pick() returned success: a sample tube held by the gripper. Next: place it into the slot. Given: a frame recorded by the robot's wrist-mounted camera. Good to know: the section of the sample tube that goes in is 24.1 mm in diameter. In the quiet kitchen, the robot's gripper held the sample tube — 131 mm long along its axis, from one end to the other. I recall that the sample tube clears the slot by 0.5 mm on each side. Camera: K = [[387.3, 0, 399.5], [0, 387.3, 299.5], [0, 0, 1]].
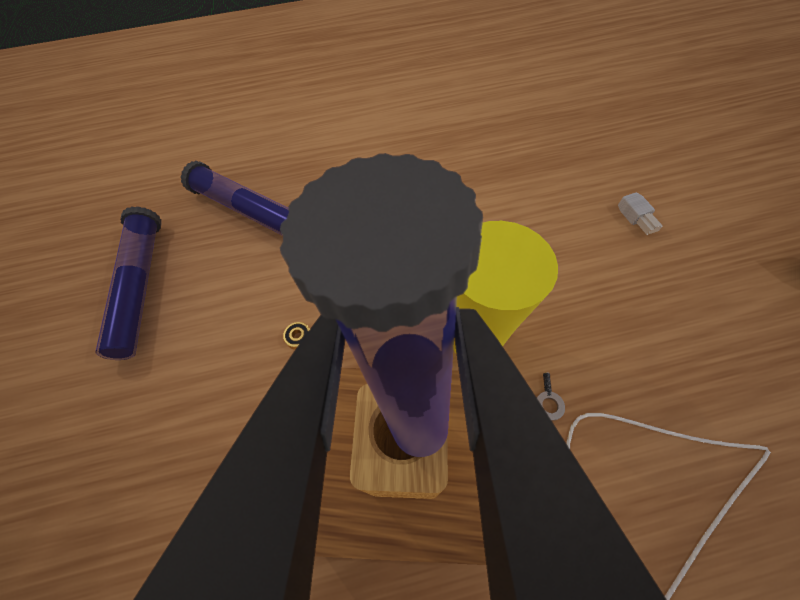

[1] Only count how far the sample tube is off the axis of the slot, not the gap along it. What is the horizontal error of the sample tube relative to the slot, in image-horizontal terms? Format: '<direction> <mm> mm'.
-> right 8 mm
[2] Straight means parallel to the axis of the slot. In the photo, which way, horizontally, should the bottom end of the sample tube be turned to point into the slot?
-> Left
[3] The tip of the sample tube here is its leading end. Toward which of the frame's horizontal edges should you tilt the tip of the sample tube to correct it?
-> Toward the top edge
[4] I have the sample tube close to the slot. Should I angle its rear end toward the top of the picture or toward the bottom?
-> Bottom
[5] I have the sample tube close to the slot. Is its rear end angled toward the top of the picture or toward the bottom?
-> Top
